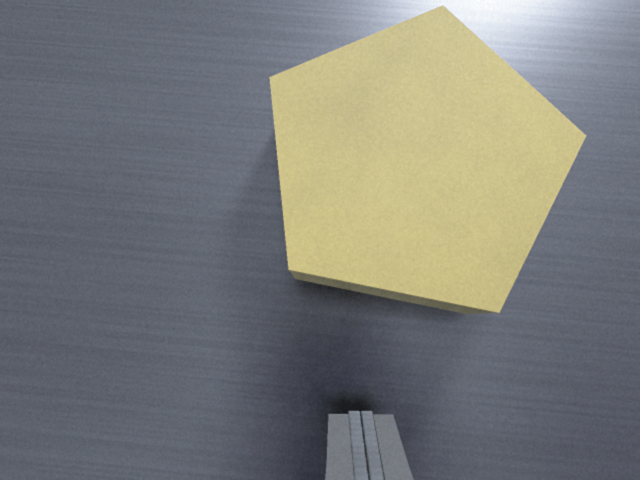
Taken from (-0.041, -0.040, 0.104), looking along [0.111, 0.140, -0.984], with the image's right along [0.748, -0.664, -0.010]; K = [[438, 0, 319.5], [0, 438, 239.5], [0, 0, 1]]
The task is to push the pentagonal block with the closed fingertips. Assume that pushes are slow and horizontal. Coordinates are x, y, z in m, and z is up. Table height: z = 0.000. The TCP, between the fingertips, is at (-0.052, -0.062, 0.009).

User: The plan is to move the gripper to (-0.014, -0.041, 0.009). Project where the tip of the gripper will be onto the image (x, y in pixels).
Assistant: (421, 242)

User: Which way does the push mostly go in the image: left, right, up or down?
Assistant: up

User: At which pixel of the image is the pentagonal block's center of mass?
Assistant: (407, 170)

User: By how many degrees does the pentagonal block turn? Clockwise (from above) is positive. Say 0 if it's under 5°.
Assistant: -13

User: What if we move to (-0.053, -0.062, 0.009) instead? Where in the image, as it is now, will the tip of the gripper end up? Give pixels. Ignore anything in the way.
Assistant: (355, 441)
